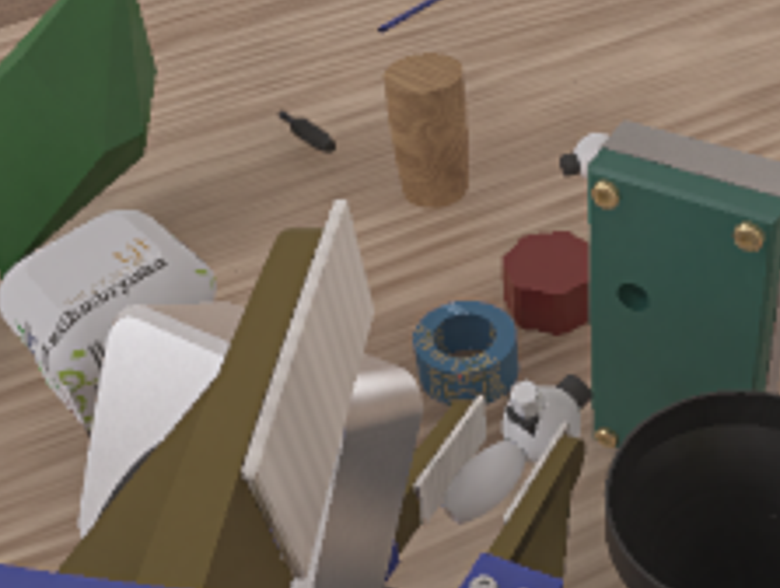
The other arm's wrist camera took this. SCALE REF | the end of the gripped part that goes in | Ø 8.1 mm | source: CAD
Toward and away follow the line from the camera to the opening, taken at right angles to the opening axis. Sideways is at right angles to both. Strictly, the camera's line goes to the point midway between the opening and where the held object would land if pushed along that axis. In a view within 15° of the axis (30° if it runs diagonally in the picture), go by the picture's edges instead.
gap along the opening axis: 2.20 cm
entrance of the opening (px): (633, 297)
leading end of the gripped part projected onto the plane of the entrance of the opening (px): (622, 327)
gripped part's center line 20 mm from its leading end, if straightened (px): (538, 444)
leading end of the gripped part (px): (580, 386)

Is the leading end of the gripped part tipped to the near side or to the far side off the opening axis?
near side

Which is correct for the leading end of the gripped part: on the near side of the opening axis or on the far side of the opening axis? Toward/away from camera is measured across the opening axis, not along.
far side

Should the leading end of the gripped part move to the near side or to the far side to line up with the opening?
near side

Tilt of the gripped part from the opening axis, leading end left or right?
right

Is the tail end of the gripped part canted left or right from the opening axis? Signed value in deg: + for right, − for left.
-8.4
